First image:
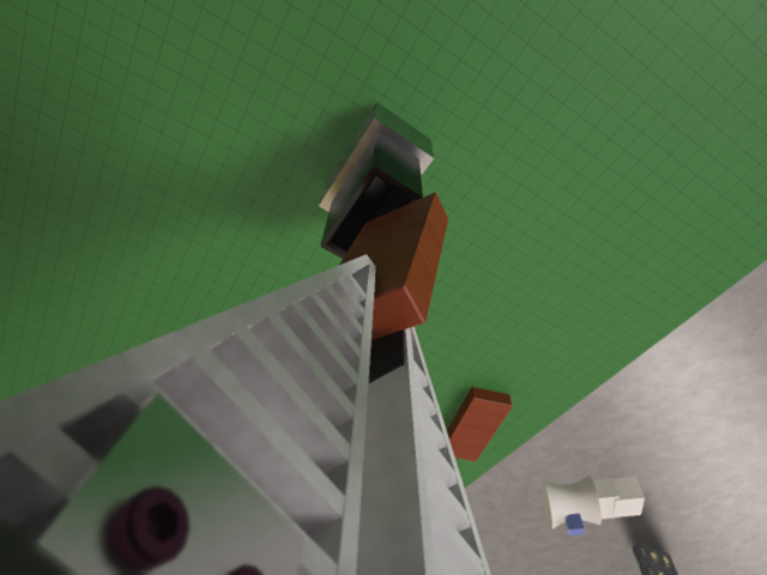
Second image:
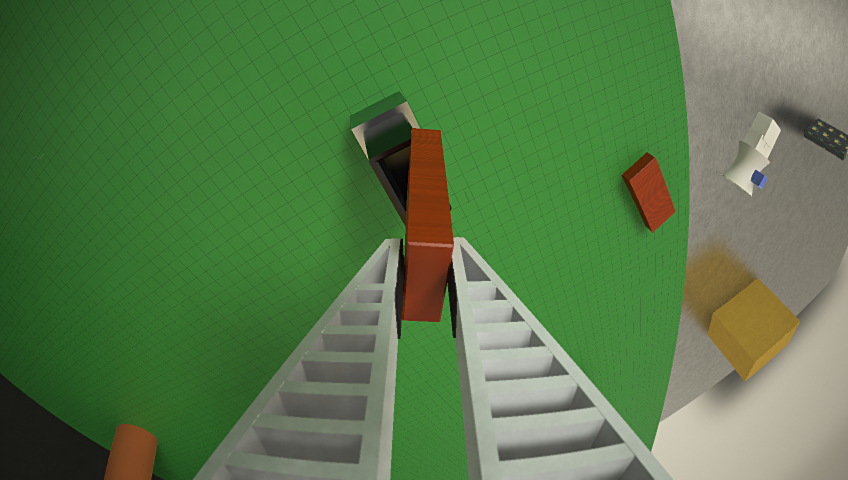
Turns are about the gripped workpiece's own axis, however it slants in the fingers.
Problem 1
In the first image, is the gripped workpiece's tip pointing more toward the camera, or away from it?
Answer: away
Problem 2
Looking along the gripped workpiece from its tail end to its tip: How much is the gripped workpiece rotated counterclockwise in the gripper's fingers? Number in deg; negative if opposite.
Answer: -6
